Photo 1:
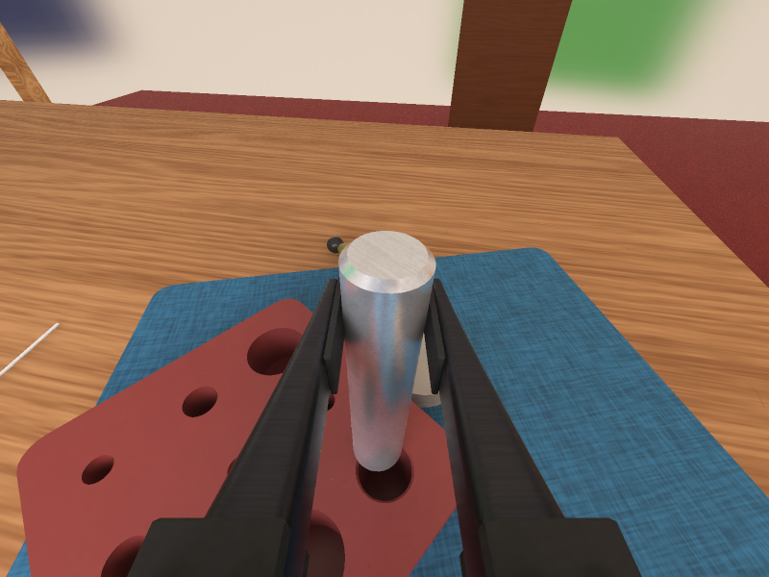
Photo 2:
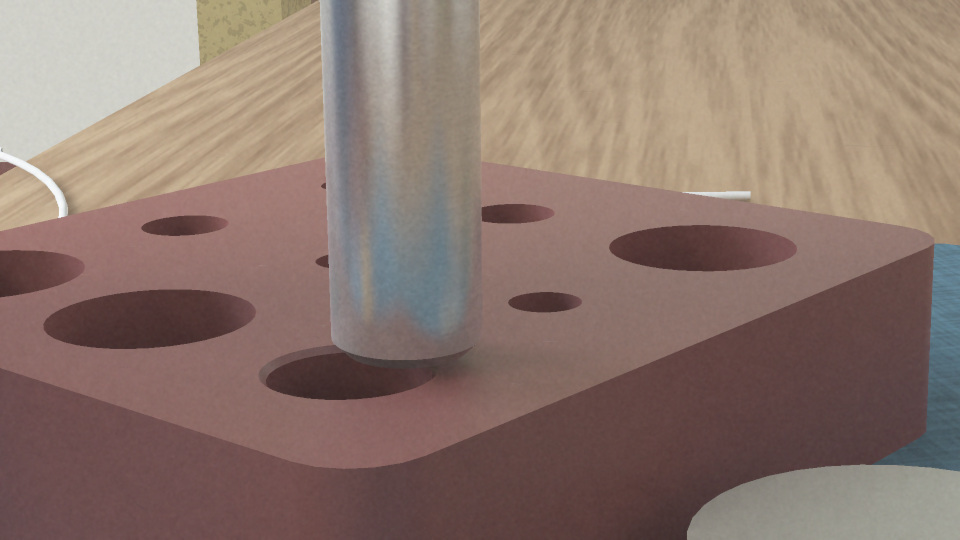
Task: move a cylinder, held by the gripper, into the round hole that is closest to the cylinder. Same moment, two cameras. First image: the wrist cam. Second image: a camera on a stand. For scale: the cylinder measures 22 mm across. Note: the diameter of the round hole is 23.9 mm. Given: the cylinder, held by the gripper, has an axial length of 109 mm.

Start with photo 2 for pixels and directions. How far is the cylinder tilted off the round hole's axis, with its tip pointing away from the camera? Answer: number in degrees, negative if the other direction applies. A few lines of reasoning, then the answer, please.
Tip at [407, 347]
30 mm back along its center line: [402, 145]
If it were straight, that would be at [400, 144]
The difference has a component of 1.5 px closer to the camera
At about 1.36 px/mm, that's 1.5 / 1.36 = 1.1 mm
Its back end leans asin(1.1 / 30) = 2° that way, so its tip points farther from the camera
Answer: 2
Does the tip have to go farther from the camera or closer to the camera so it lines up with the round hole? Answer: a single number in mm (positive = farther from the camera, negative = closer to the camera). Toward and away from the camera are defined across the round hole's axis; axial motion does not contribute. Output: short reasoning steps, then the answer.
Photo 2: tip at [407, 347], round hole at [348, 370]
Photo 1: tip at [377, 446], round hole at [385, 468]
Let g be the gap along the axis, d the offset away from photo 2's camera, and s the offset to the right in photo 2
s ≈ 8.5 mm
In photo 2 it looks 2.9 mm out along the axis: 0.95 g + 0.31 d - 0.01 s = 2.9
In photo 1 it looks -3.4 mm across the axis (right is positive): -1.0 d = -3.4
Solving: g = 2.0 mm, d = 3.4 mm
Answer: -3.4
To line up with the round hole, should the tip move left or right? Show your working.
Tip at [407, 347], round hole at [348, 370]
Gap along the axis ≈ 2.0 mm
Pushed straight in, it lands at [407, 360]
Its miss has a component of 59.1 px right
Scale that way ≈ 6.93 px/mm
Offset = 59.1 / 6.93 = 8.5 mm
Answer: left
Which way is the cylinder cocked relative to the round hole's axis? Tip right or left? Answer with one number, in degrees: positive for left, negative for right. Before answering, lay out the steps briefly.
Tip at [407, 347]
30 mm back along its center line: [402, 145]
If it were straight, that would be at [400, 144]
The difference has a component of 2.1 px right
At about 7.11 px/mm, that's 2.1 / 7.11 = 0.3 mm
Its back end leans asin(0.3 / 30) = 1° that way, so its tip points left
Answer: 1
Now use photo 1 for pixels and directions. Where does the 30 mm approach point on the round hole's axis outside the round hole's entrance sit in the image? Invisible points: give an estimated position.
[385, 441]
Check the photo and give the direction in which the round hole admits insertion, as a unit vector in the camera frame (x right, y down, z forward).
[0.00, 0.73, 0.69]
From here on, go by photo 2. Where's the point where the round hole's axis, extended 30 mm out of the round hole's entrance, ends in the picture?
[340, 165]
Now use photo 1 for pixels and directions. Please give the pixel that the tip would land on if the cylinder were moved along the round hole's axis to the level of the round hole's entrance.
[377, 448]
